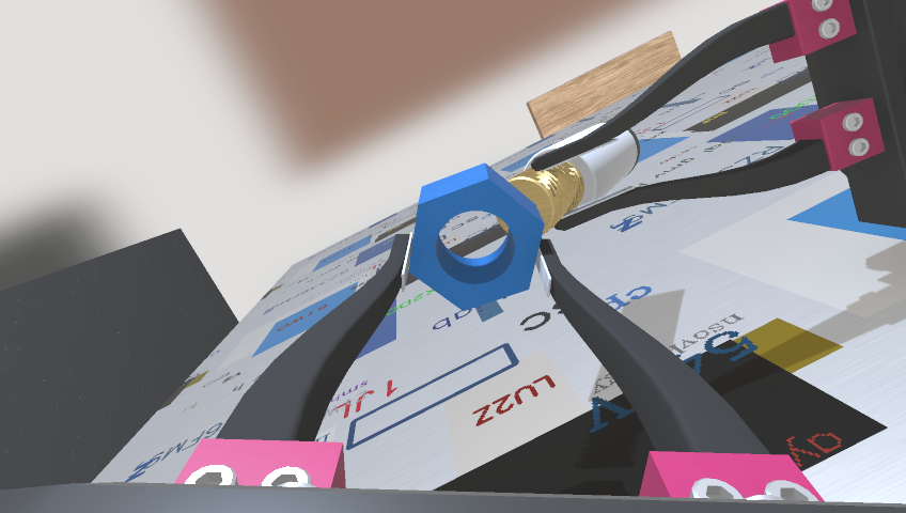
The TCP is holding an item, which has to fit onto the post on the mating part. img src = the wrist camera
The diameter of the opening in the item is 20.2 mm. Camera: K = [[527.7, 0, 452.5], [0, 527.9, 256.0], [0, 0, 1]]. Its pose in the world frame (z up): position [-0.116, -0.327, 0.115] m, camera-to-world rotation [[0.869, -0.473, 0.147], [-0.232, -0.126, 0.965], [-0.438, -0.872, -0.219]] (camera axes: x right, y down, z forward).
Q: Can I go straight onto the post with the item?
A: Not yet. Swing the item's back end 28.7° left, pivoting on its leading end. Move the item 9.6 mm right and 2.8 mm toward the top of the picture. Then push it straight on.
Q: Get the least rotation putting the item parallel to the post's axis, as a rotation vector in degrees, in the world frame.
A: [-12, 8, -25]
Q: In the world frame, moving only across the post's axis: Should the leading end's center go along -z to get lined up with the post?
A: yes
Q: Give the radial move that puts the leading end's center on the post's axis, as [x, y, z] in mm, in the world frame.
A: [6.9, -7.0, -1.8]
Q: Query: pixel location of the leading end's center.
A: (473, 225)
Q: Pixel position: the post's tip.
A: (522, 209)
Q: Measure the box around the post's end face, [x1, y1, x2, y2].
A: [494, 179, 551, 238]
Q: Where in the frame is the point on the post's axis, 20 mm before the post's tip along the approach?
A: (494, 228)
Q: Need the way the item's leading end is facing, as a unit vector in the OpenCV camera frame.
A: [0.00, -0.39, 0.92]
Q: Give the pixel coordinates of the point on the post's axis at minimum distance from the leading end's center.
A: (504, 221)
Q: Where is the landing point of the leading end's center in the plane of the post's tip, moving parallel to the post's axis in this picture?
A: (492, 213)
